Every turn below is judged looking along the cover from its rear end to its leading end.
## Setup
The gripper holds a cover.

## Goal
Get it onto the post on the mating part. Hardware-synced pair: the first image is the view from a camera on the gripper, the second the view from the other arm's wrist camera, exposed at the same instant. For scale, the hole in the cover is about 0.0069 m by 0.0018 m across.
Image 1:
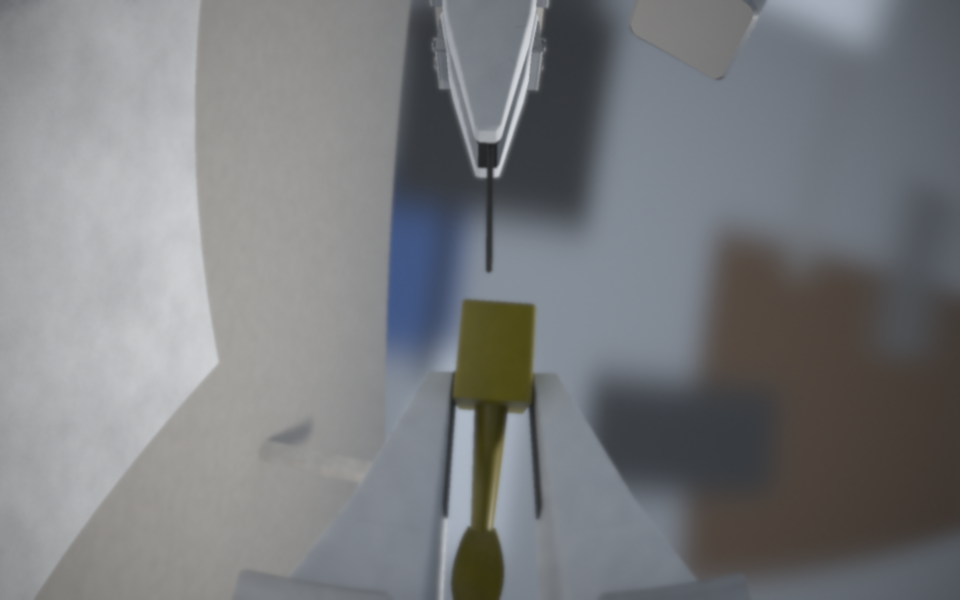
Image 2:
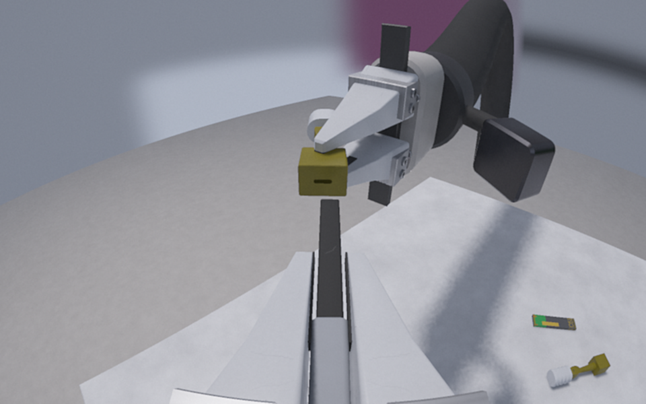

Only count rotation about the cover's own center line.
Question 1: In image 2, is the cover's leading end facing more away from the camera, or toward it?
Toward
